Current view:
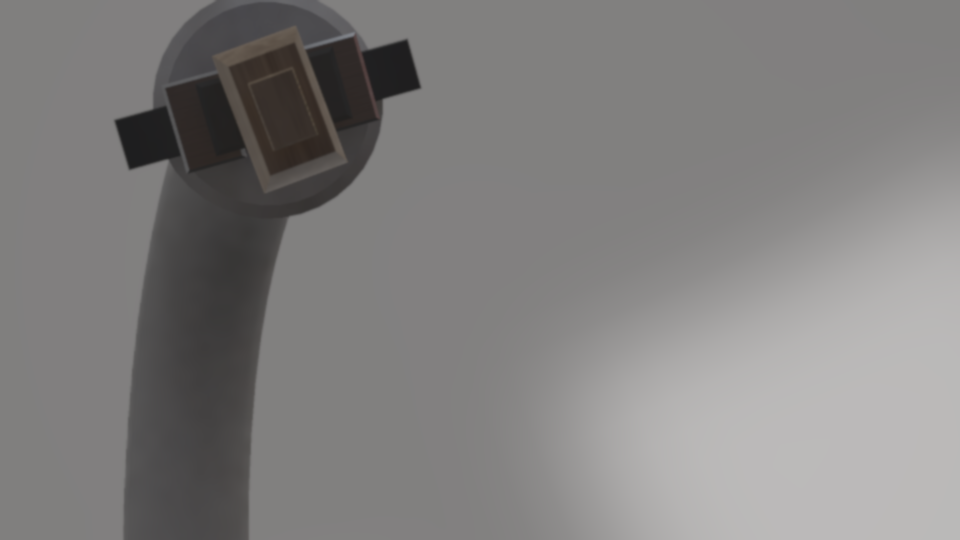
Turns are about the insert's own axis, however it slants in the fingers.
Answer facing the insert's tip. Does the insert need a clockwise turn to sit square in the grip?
Yes
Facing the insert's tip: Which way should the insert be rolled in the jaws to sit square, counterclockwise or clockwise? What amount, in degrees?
Clockwise, 5 deg
